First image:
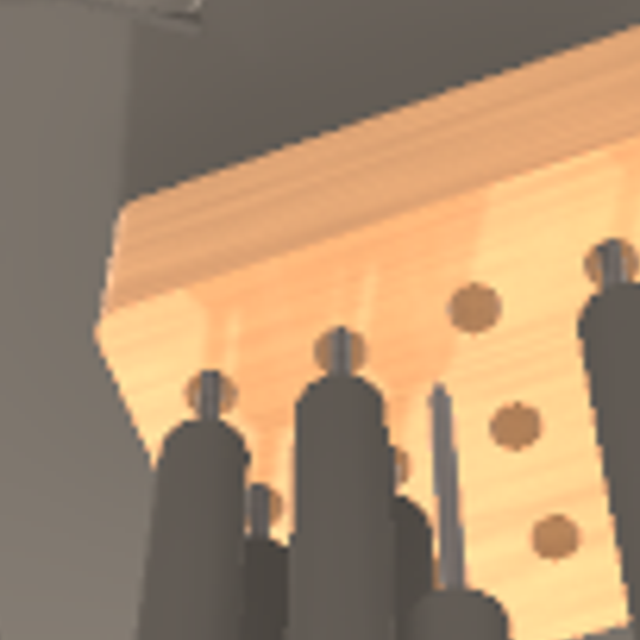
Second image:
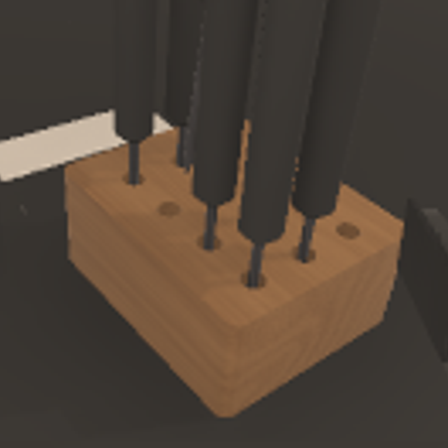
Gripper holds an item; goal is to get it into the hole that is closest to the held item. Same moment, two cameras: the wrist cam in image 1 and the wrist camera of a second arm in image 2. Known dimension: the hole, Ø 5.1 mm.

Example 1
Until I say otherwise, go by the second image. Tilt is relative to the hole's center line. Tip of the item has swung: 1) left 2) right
1
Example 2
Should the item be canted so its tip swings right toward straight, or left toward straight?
Right
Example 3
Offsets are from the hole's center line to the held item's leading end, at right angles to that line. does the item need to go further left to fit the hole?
yes
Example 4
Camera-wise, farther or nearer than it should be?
Nearer
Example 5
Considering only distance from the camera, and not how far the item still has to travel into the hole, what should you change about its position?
Move it farther from the camera
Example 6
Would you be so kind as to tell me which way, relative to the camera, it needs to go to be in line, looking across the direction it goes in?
Away from the camera
